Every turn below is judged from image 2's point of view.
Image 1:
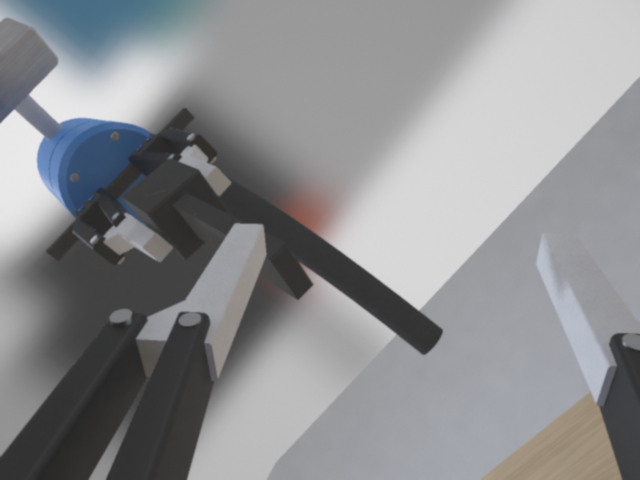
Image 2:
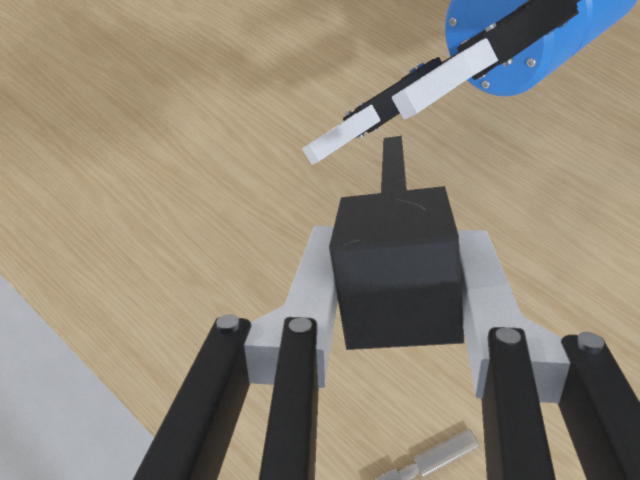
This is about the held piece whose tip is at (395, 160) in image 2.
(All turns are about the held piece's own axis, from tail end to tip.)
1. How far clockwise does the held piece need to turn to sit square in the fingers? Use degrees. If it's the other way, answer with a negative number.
7.8
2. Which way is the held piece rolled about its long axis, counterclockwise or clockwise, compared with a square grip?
counterclockwise
